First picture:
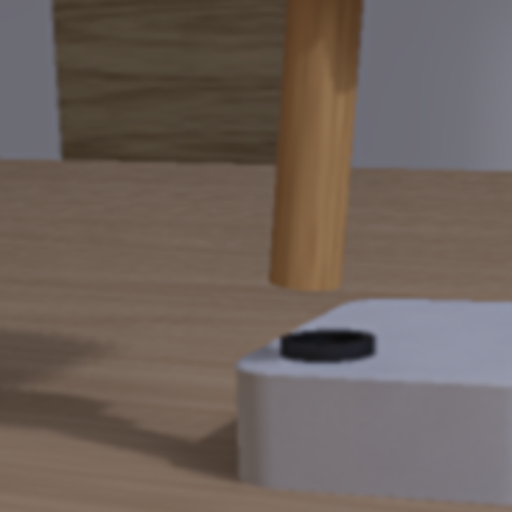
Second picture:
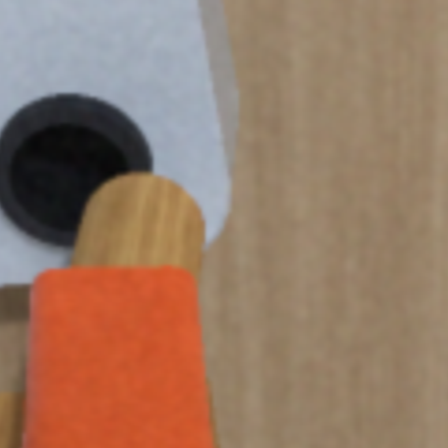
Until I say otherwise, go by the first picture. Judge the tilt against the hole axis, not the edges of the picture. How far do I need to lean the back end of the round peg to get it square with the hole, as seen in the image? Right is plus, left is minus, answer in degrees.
-6°
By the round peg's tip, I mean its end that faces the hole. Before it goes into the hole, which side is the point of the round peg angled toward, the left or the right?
It's angled toward the left.
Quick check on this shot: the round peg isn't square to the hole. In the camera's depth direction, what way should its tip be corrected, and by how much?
Toward the camera, 3°
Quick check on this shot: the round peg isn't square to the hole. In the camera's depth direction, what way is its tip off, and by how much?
Away from the camera, 3°
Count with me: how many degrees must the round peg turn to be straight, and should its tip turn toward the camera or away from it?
3 degrees, toward the camera.
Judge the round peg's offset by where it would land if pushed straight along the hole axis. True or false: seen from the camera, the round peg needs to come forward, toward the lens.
False
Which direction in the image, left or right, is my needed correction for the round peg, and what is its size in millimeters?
Right, 3.6 mm
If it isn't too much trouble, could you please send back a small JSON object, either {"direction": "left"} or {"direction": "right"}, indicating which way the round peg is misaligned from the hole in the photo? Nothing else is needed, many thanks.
{"direction": "left"}
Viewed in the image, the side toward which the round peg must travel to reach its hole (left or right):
Right
